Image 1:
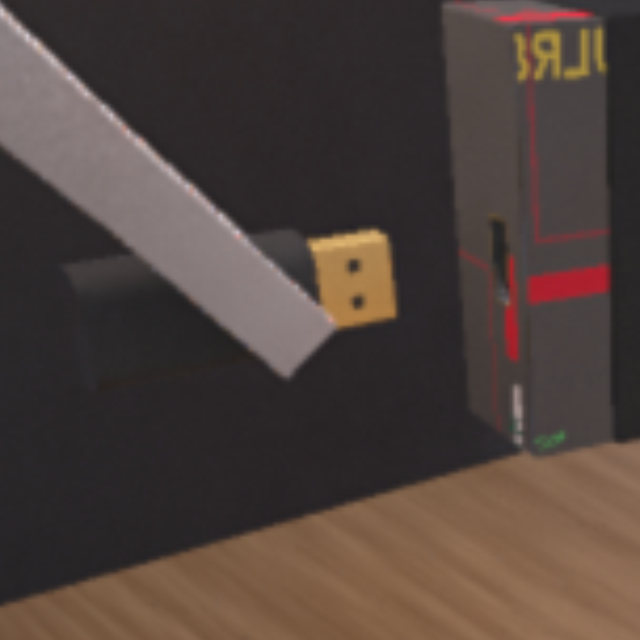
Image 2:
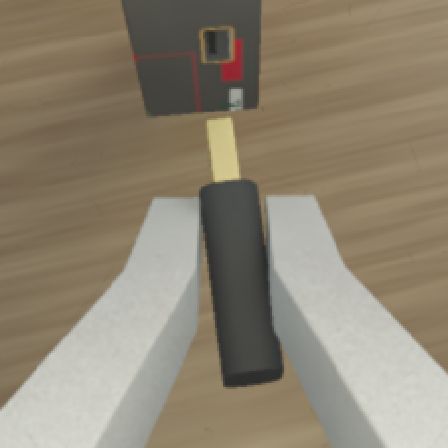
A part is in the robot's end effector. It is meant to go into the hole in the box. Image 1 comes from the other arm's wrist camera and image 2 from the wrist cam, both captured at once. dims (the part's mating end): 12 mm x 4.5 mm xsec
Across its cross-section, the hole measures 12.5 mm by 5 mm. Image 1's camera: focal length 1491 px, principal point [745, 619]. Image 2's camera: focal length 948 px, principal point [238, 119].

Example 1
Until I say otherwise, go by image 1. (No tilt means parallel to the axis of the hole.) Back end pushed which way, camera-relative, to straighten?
Away from the camera.

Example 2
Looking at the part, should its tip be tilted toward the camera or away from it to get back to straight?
toward

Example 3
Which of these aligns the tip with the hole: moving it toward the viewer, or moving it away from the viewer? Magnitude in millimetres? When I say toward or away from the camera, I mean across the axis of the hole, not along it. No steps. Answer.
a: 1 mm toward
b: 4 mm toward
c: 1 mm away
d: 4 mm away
a

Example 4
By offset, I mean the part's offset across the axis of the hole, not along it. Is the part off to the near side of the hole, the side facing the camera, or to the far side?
far

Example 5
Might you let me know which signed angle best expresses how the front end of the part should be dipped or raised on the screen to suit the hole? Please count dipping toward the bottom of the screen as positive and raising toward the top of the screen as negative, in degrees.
+2°

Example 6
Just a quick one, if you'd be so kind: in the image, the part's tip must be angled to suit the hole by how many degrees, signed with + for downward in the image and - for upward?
+2°

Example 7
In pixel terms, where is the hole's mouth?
[500, 260]

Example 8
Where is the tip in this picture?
[386, 273]

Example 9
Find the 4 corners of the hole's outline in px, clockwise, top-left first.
[490, 216], [505, 223], [509, 305], [495, 296]

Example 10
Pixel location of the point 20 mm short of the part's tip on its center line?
[252, 297]

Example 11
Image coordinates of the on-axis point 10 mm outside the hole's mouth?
[439, 269]

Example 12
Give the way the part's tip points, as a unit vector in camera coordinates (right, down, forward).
[0.81, -0.29, 0.51]

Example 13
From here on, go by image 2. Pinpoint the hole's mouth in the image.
[217, 45]

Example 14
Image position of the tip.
[219, 131]

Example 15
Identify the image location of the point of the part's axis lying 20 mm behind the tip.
[233, 238]

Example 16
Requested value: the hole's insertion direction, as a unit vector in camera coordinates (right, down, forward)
[-0.09, -0.91, 0.41]

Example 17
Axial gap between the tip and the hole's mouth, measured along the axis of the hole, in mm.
18 mm

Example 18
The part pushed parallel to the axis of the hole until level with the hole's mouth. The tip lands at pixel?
[211, 45]

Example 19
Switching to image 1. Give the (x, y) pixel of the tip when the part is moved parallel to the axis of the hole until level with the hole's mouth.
[496, 257]
